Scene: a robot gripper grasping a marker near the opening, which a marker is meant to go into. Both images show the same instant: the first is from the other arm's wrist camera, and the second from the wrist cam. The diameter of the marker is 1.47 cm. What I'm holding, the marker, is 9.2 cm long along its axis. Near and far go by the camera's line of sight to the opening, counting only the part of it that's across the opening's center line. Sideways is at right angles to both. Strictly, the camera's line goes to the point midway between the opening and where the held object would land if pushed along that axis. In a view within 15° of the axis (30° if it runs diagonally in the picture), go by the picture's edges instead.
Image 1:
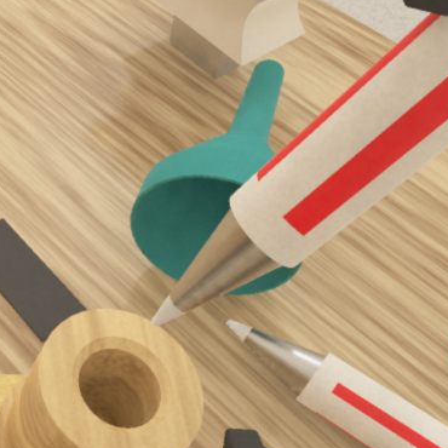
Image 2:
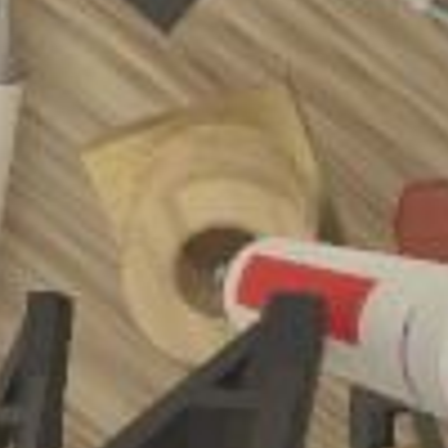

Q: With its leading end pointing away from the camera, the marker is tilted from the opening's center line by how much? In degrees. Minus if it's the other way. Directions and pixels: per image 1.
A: -19
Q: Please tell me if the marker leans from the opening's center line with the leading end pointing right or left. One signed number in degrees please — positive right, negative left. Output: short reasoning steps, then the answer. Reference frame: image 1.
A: Leading end at (154, 323)
50 mm back along its center line: (399, 115)
If it were straight, that would be at (323, 103)
The difference has a component of 70.6 px right
At about 7.98 px/mm, that's 70.6 / 7.98 = 8.8 mm
Its tail end leans asin(8.8 / 50) = 10° that way, so its leading end points left
Final answer: -10
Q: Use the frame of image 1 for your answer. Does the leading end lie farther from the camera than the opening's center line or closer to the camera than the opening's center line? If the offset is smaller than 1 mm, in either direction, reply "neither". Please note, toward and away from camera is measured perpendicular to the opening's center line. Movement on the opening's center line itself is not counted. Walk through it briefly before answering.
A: Image 1: leading end at (154, 323), opening at (123, 382)
Image 2: leading end at (220, 274), opening at (222, 275)
Let g be the gap along the axis, d the offset away from image 1's camera, and s the offset to the right in image 1
s ≈ -2.3 mm
In image 1 it looks 11.6 mm out along the axis: 0.58 g + 0.82 d + 0.01 s = 11.6
In image 2 it looks -0.2 mm out along the axis: 0.33 g - 0.87 d + 0.38 s = -0.2
Solving: g = 13.8 mm, d = 4.4 mm
Final answer: Farther
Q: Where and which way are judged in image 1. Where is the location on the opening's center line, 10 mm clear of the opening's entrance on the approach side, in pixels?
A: (144, 357)
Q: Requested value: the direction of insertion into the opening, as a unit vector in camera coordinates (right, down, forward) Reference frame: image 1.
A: [-0.30, 0.54, 0.78]
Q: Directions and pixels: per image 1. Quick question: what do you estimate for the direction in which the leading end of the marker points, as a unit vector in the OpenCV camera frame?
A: [-0.60, 0.58, 0.55]
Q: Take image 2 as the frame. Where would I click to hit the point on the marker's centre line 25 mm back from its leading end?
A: (272, 289)
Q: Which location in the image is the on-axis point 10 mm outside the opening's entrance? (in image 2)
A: (222, 296)
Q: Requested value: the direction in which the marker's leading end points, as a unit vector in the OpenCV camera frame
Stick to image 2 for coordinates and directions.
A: [-0.43, 0.05, 0.90]
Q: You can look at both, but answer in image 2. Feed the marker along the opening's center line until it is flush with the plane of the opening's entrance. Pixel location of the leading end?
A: (220, 247)
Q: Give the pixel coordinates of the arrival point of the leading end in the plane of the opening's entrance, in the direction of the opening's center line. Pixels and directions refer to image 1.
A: (125, 360)
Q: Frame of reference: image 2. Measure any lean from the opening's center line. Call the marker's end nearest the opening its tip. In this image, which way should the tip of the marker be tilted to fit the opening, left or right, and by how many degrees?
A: Right, 17 degrees
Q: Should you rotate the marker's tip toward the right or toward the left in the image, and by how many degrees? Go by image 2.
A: Toward the right, 17°
